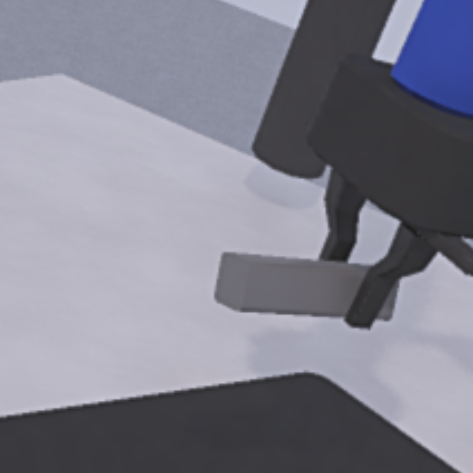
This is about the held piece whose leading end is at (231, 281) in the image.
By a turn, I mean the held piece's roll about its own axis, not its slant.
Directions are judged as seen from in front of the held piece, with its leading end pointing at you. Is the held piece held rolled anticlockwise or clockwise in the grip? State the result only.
Anticlockwise
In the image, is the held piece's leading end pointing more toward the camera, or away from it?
Toward
